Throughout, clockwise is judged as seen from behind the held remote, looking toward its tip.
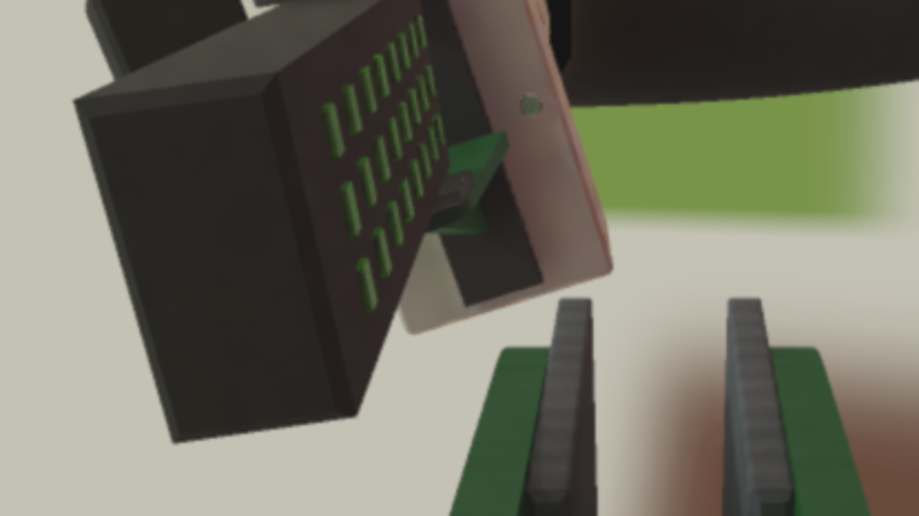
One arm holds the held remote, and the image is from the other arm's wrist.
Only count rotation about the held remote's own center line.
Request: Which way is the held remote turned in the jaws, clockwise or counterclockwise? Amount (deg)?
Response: Counterclockwise, 9°
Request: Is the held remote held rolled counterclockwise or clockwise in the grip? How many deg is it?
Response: Counterclockwise, 9°
